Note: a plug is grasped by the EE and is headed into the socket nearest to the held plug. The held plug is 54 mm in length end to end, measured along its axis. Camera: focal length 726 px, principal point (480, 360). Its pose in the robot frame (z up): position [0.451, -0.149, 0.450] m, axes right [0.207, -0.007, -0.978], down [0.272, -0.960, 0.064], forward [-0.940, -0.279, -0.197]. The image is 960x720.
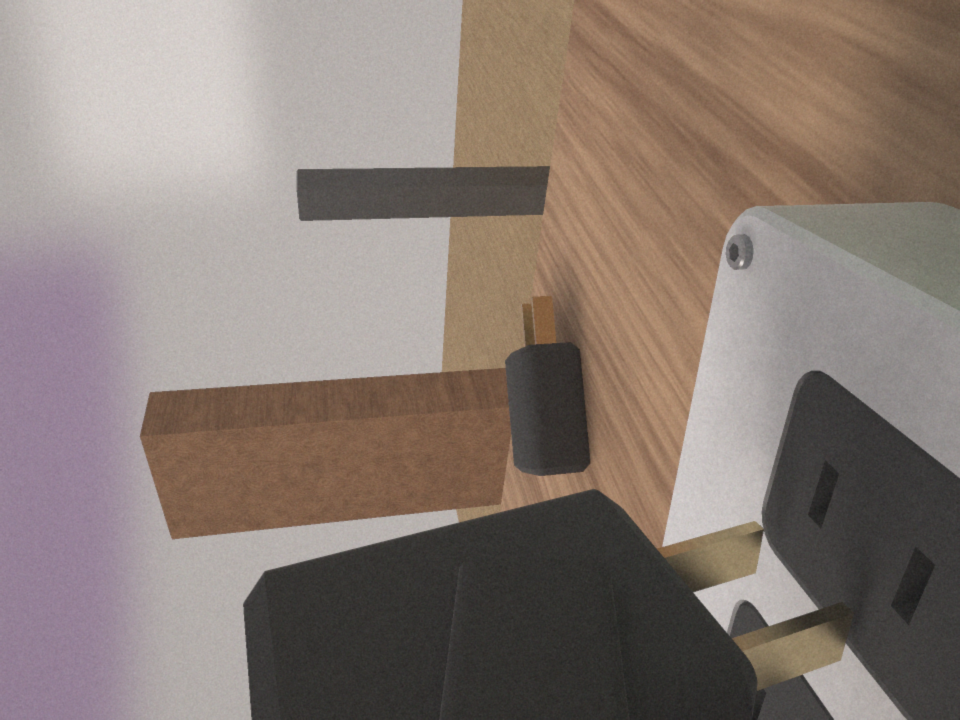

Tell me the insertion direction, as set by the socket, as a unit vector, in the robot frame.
[0.00, 0.00, -1.00]

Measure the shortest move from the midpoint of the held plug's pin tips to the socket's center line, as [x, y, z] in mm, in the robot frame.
[5.0, 8.1, 0.0]

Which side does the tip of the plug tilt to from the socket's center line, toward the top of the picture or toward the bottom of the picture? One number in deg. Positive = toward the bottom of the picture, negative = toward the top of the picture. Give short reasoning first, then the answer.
Tip at (798, 585)
30 mm back along its center line: (530, 670)
If it were straight, that would be at (518, 624)
The difference has a component of 46.5 px toward the bottom of the picture
At about 11.47 px/mm, that's 46.5 / 11.47 = 4.1 mm
Its rear end leans asin(4.1 / 30) = 8° that way, so its tip points toward the top of the picture
=> -8

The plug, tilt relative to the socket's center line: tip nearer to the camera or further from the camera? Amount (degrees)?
Further, 3 degrees

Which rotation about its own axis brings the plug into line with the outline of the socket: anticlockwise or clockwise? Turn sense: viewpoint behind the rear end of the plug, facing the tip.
Clockwise

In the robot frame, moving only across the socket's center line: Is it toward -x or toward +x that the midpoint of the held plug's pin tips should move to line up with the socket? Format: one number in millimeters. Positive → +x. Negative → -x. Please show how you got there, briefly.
Move toward the bottom of the picture ≈ -3.7 mm, along [0.58, -0.81, 0.00]
Move further from the camera ≈ -8.8 mm, along [-0.81, -0.58, 0.00]
x: -3.7 × 0.58 + -8.8 × -0.81 = 5.0 mm
=> +5.0

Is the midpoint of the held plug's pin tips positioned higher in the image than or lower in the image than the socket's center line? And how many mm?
Lower, 3.7 mm

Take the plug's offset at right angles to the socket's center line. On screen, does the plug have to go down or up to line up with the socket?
Up

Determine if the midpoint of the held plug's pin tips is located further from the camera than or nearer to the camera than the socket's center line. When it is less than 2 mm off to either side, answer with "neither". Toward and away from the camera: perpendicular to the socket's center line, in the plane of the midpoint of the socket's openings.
Further

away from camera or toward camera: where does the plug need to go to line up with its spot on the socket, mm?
toward camera, 8.8 mm
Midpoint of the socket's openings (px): (864, 536)
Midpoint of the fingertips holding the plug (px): (534, 657)
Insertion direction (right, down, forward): [0.98, -0.06, 0.20]
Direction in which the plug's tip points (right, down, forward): [0.94, -0.18, 0.28]
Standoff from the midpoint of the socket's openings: 2.4 mm
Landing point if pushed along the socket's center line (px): (819, 582)
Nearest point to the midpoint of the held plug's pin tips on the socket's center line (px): (841, 539)
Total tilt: 8 degrees
